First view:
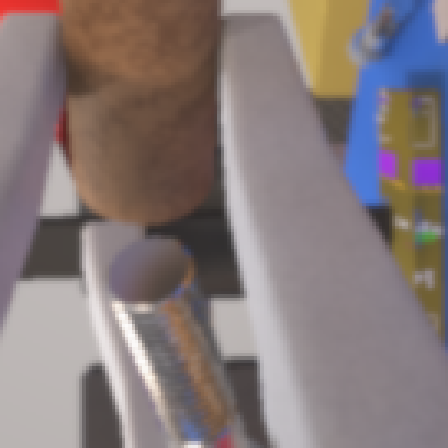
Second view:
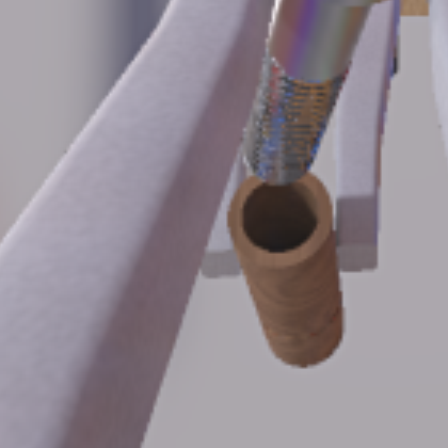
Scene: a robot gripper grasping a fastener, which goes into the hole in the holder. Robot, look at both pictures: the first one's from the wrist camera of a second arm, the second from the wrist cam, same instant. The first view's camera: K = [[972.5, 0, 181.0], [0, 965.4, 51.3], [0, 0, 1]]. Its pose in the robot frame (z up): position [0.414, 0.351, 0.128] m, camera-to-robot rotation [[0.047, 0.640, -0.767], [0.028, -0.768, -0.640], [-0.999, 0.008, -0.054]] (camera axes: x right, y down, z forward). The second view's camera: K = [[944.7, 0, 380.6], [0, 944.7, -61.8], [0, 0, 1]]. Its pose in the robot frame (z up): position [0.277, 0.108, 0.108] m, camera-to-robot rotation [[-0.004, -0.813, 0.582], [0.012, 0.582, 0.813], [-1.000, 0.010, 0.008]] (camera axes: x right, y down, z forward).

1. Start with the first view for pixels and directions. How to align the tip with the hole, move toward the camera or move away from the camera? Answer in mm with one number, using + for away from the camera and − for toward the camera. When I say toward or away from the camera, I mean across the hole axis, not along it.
5.6
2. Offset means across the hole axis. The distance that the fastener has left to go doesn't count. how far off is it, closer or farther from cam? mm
closer, 5.6 mm
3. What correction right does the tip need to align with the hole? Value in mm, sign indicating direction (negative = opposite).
-0.4
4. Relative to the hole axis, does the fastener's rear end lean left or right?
right
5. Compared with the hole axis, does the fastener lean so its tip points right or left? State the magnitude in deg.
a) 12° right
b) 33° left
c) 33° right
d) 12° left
d
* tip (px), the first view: (148, 270)
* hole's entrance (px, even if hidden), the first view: (143, 172)
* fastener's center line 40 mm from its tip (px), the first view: (205, 434)
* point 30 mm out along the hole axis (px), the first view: (145, 320)
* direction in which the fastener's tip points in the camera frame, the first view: [-0.20, -0.77, -0.61]
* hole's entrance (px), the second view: (280, 214)
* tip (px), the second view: (278, 151)
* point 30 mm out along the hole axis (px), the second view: (262, 132)
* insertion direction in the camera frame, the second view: [0.00, 0.61, 0.79]
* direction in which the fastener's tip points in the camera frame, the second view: [-0.21, 0.60, 0.77]
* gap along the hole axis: 12.1 mm
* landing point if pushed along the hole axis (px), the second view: (284, 182)
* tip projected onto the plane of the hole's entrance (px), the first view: (147, 205)
